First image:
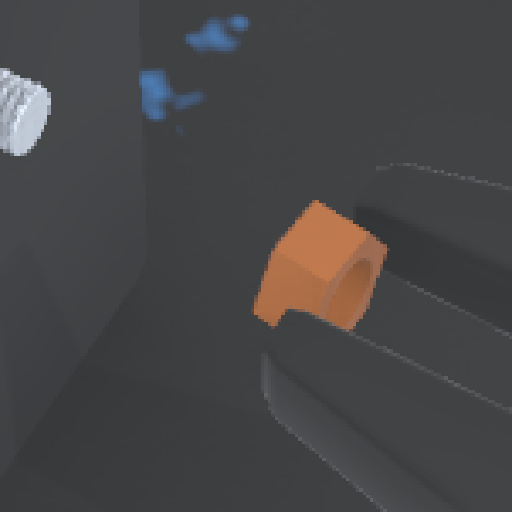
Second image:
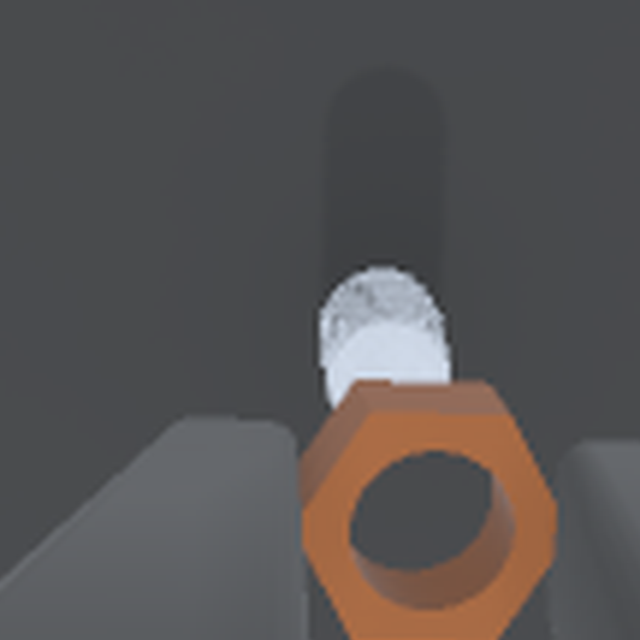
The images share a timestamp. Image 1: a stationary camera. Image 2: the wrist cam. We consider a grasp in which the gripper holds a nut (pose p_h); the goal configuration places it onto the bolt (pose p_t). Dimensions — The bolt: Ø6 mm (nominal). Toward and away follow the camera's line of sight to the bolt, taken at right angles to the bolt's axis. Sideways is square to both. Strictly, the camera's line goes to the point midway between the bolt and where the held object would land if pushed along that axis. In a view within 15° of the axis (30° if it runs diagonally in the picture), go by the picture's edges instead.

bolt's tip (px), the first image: (32, 122)
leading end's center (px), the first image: (291, 262)
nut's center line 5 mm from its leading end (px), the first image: (346, 296)
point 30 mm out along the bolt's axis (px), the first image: (370, 289)
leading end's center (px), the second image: (412, 494)
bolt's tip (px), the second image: (388, 379)
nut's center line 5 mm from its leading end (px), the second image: (431, 530)
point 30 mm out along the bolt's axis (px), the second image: (417, 577)
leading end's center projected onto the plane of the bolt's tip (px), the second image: (390, 349)
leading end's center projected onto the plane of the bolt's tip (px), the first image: (33, 134)
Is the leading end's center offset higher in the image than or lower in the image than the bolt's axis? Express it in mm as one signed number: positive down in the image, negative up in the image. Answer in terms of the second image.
-1.4
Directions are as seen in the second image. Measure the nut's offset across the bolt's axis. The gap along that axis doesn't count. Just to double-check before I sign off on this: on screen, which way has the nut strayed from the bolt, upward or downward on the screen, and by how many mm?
Upward, 1.4 mm
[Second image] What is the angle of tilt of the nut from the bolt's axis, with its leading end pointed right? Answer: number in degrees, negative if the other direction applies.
-6
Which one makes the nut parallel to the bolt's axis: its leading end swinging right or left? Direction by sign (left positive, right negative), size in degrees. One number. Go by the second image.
-6
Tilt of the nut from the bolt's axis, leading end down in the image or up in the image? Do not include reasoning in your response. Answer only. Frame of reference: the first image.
up
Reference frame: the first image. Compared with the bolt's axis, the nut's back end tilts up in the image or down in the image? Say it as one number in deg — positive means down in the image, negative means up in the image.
+5
